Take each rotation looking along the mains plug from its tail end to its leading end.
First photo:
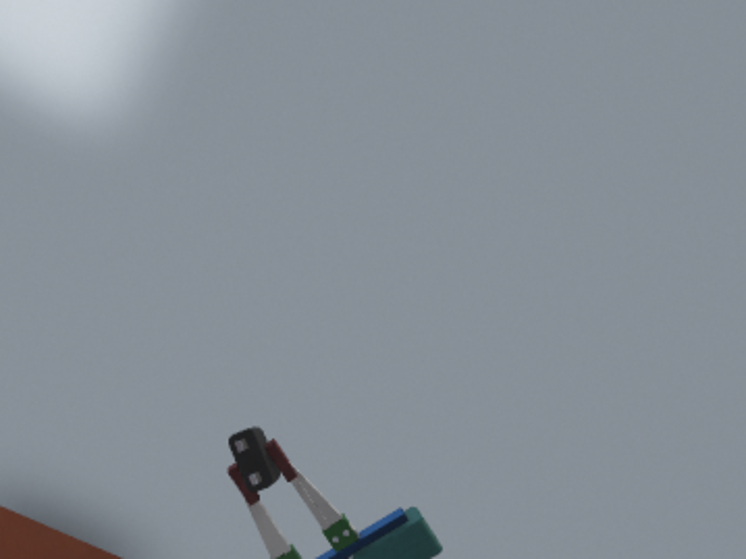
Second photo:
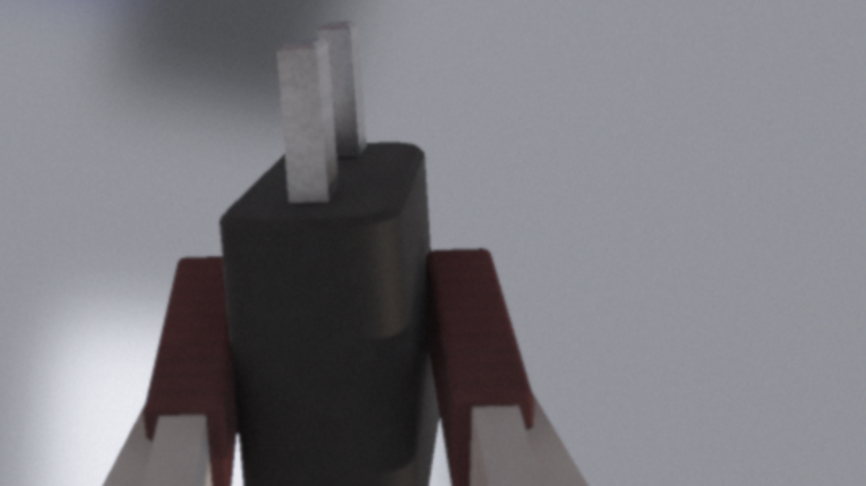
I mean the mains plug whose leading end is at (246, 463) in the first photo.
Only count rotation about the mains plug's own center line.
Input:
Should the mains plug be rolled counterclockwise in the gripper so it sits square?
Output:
no
